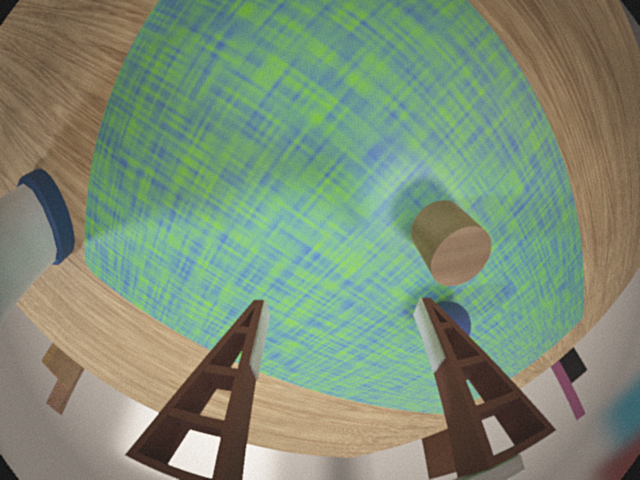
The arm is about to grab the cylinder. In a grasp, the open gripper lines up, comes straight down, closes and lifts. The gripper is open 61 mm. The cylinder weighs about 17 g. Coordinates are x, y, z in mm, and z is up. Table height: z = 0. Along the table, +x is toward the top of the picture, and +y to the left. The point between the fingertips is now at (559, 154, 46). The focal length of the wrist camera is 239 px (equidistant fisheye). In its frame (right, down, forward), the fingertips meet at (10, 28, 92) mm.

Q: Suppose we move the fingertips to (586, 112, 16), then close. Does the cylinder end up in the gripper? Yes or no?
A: No

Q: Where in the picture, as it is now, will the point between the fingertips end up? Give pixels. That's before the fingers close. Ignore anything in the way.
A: (430, 216)

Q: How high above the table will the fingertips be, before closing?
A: 16 mm

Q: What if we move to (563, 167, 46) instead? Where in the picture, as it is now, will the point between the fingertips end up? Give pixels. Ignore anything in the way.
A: (312, 302)

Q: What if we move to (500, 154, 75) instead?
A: (339, 421)
